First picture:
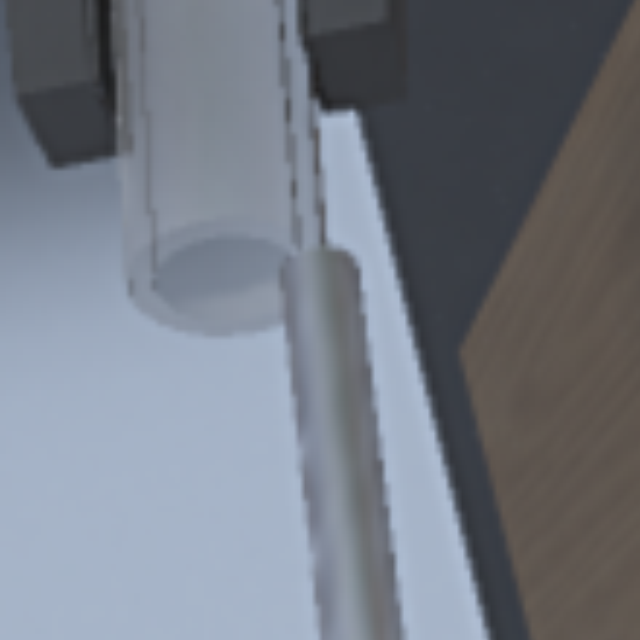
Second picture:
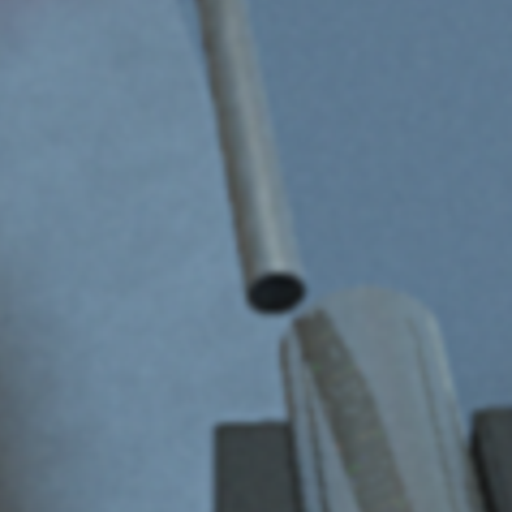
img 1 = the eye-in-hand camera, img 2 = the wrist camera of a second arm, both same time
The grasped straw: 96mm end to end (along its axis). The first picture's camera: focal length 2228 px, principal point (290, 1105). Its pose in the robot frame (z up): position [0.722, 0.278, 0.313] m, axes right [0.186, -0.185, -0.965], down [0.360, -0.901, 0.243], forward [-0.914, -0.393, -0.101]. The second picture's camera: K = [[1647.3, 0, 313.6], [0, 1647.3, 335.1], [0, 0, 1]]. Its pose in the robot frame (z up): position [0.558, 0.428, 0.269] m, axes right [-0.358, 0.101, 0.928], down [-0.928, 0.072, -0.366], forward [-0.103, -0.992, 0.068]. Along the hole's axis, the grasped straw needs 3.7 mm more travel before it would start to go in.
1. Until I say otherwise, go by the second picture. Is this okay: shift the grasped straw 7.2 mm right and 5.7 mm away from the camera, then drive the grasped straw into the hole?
Not yet. Swing the grasped straw's back end 3° away from the camera, pivoting on its tip. Then make that move, and slide it straight in.
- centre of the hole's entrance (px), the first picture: (228, 280)
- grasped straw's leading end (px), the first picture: (319, 271)
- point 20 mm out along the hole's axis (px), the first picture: (243, 514)
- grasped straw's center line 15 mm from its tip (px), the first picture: (339, 446)
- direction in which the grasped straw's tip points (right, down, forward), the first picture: [-0.10, -0.96, 0.27]
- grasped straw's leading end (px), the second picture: (275, 293)
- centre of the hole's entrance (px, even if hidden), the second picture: (359, 350)
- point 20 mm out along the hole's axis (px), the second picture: (337, 227)
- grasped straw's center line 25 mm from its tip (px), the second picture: (247, 141)
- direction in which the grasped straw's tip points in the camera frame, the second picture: [0.14, 0.68, -0.72]
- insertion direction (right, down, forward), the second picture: [0.10, 0.65, -0.75]
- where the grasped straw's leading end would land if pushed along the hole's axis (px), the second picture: (279, 318)
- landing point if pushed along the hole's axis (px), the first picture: (315, 227)
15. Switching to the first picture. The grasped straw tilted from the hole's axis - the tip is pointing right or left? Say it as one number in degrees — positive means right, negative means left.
-2
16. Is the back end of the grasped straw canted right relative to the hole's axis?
yes
